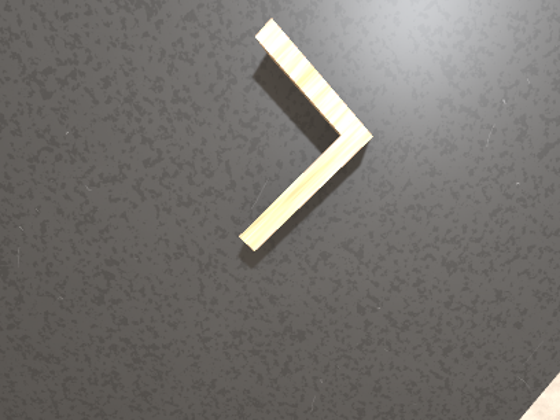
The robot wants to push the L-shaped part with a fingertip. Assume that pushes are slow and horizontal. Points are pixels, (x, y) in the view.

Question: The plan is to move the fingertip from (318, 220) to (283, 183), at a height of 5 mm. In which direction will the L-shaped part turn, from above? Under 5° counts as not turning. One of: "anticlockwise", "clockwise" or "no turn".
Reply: clockwise
